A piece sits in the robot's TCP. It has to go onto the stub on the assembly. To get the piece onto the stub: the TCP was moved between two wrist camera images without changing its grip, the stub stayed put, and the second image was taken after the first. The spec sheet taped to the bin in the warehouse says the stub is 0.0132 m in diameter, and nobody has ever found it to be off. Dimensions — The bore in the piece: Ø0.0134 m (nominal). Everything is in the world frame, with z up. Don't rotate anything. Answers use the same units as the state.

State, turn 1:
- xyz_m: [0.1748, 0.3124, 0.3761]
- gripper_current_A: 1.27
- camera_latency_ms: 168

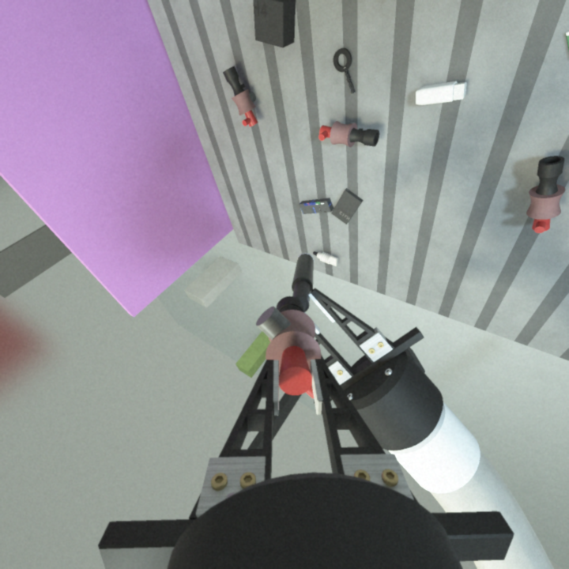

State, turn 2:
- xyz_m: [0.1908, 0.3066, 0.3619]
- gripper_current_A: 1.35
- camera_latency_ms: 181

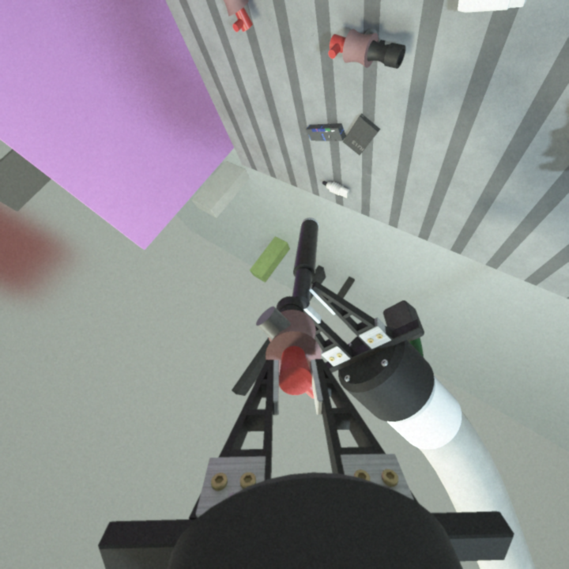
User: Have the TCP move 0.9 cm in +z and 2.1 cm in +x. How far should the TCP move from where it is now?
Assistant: [0.0210, 0.0000, 0.0090]
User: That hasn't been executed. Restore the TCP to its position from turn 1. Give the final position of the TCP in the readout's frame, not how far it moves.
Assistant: [0.1748, 0.3124, 0.3761]
